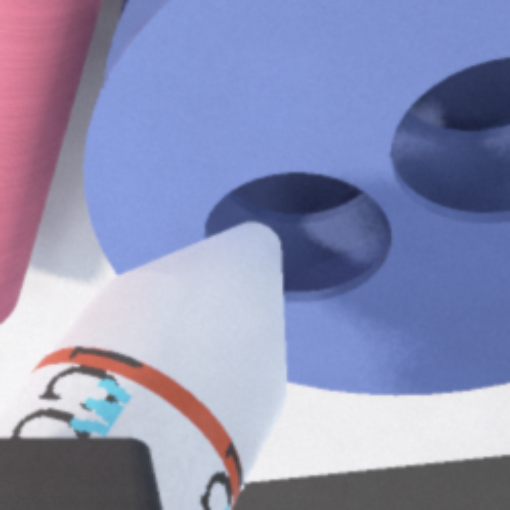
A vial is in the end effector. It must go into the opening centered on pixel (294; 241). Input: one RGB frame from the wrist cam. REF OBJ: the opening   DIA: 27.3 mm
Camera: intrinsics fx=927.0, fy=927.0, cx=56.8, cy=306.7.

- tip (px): [257, 242]
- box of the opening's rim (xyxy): [203, 172, 390, 302]
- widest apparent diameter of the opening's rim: 188 px
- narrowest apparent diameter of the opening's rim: 129 px
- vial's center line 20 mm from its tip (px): [195, 338]
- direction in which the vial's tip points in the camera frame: [0.51, -0.63, 0.58]
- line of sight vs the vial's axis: 44°
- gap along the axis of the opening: 10.6 mm
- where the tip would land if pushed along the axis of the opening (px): [261, 189]

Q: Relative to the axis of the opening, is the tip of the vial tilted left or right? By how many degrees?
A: 19° right

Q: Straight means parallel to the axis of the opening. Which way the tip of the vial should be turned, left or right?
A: It should be turned to the left.

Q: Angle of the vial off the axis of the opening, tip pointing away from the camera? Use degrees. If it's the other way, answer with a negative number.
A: 5

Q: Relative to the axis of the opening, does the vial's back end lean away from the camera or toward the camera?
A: toward

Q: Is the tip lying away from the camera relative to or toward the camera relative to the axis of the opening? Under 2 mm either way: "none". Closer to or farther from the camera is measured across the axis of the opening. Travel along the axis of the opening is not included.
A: toward

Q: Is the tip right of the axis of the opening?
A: no

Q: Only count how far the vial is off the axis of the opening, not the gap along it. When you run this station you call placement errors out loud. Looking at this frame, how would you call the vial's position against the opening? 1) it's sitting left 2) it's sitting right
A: 1
